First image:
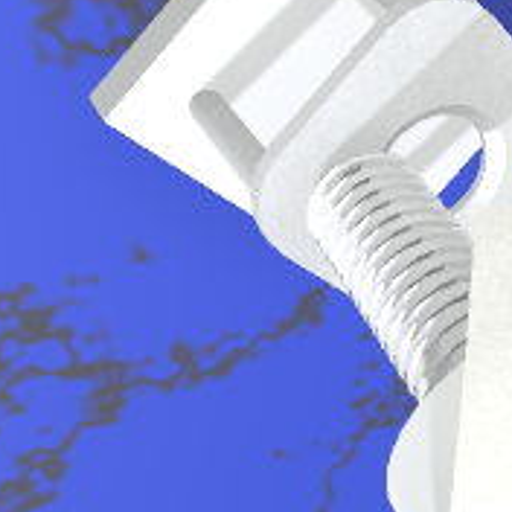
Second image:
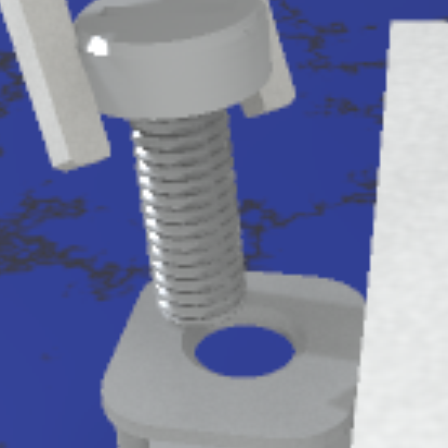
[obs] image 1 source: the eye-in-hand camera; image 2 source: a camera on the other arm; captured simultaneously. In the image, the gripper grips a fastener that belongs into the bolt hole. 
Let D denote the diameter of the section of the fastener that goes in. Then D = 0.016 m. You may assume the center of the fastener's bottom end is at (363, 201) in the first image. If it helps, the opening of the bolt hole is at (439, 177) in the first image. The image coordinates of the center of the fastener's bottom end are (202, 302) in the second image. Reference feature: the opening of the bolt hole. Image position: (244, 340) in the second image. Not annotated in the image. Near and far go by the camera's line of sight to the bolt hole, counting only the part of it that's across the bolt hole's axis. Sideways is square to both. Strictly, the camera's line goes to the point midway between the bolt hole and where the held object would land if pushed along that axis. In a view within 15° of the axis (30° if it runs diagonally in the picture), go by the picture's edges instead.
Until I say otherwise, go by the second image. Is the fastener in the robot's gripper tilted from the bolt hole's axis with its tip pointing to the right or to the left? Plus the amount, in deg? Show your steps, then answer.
Tip at (202, 302)
50 mm back along its center line: (168, 24)
If it were straight, that would be at (196, 22)
The difference has a component of 27.4 px to the left
At about 6.56 px/mm, that's 27.4 / 6.56 = 4.2 mm
Its tail end leans asin(4.2 / 50) = 5° that way, so its tip points to the right
=> 5 deg right

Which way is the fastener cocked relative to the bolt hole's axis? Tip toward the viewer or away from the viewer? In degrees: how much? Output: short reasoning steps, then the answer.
Tip at (202, 302)
50 mm back along its center line: (168, 24)
If it were straight, that would be at (196, 22)
The difference has a component of 0.0 px away from the viewer
At about 2.38 px/mm, that's 0.0 / 2.38 = 0.0 mm
Its tail end leans asin(0.0 / 50) = 0° that way
=> 0 deg

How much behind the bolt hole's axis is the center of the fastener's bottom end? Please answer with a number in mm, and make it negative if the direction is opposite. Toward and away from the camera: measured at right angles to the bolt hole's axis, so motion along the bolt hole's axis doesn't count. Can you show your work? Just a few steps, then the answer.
The second image: tip at (202, 302), bolt hole at (244, 340)
The first image: tip at (363, 201), bolt hole at (439, 177)
Let g be the gap along the axis, d the offset away from the second image's camera, and s the offset to the right in the second image
s ≈ -6.8 mm
In the second image it looks 6.5 mm out along the axis: 0.82 g + 0.57 d + 0.01 s = 6.5
In the first image it looks -4.8 mm out along the axis: 0.67 g - 0.72 d - 0.18 s = -4.8
Solving: g = 1.3 mm, d = 9.6 mm
=> 9.6
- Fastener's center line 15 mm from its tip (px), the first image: (413, 272)
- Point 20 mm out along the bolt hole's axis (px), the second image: (242, 234)
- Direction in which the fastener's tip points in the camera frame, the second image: [0.01, 0.86, 0.51]
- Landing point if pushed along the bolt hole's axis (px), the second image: (202, 308)
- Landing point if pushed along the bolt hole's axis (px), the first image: (358, 197)

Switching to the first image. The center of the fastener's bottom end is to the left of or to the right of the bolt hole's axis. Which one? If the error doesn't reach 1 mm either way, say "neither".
Left

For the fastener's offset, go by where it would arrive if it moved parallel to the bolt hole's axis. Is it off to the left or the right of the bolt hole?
left
